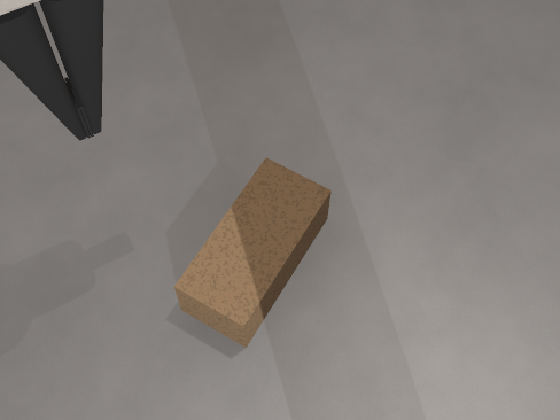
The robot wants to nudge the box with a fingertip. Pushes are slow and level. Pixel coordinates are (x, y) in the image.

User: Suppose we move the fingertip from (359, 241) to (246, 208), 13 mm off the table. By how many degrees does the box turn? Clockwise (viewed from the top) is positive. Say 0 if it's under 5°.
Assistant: -50
